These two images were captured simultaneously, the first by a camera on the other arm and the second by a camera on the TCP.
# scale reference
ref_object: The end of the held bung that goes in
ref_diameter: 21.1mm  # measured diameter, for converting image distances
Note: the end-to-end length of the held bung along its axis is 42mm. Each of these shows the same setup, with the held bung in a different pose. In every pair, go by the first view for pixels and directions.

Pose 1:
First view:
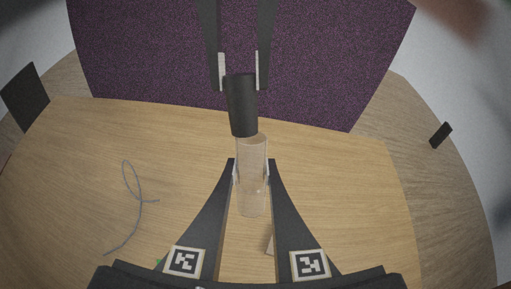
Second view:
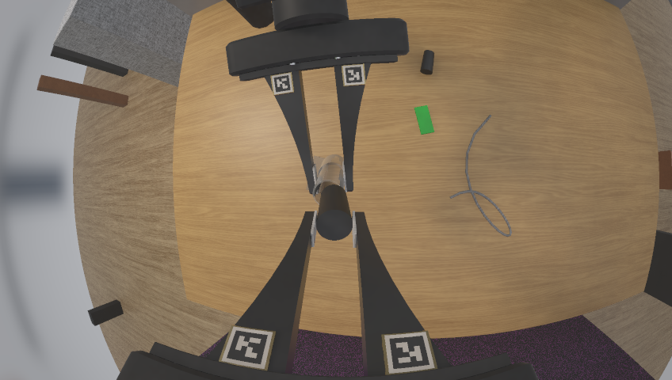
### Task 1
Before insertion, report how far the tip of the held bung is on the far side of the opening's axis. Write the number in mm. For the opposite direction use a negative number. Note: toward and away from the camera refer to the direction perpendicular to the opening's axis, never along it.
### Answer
0.6
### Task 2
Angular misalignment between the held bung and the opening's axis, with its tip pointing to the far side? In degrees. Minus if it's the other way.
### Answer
-3
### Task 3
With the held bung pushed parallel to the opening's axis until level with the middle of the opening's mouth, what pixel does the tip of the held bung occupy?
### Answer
(244, 136)
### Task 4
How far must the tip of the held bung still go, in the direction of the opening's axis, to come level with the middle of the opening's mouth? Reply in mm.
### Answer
3.8 mm

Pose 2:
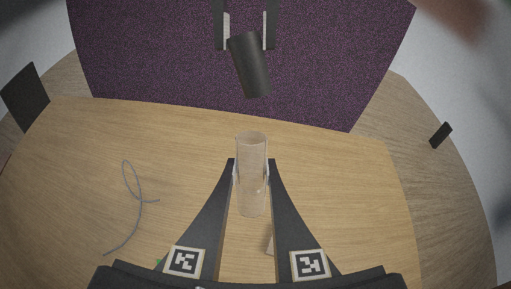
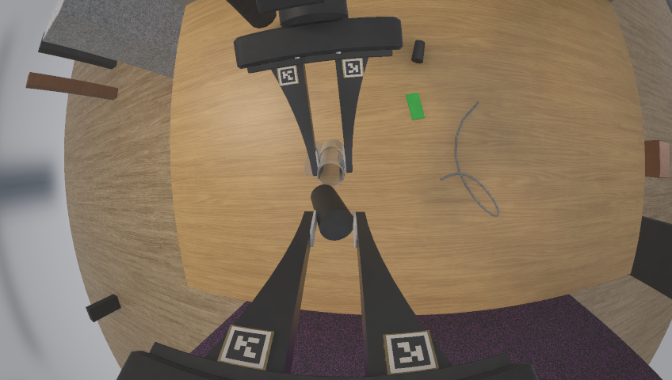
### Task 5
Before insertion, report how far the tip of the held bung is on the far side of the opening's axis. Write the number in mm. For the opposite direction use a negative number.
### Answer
4.2
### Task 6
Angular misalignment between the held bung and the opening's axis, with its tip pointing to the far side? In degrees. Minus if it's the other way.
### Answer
-1
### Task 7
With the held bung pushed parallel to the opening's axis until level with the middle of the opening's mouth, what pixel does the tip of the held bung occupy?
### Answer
(257, 134)
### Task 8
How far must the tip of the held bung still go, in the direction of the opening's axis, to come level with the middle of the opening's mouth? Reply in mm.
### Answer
31.3 mm
